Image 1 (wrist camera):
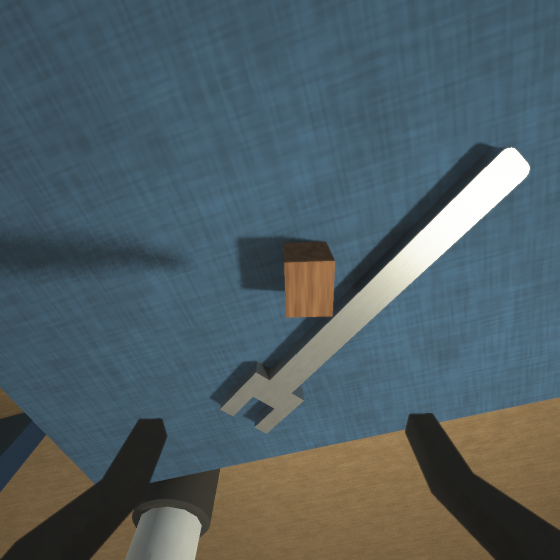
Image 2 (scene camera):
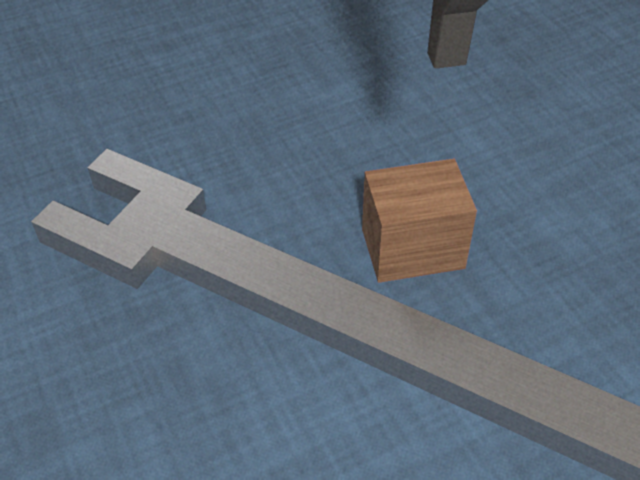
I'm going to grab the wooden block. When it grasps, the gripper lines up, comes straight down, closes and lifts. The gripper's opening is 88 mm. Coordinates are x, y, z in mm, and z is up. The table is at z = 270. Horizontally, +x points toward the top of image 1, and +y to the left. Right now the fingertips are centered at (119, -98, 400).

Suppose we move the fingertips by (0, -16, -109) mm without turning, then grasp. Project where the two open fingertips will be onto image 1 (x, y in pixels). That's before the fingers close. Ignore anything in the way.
(242, 290) and (367, 288)

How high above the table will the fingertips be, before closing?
21 mm

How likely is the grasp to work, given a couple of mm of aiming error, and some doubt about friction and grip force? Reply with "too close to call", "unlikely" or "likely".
likely

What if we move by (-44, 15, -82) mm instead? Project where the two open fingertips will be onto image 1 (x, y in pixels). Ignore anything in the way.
(196, 365) and (324, 363)

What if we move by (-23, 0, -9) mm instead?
(181, 447) and (388, 443)

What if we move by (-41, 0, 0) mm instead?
(181, 494) and (388, 491)
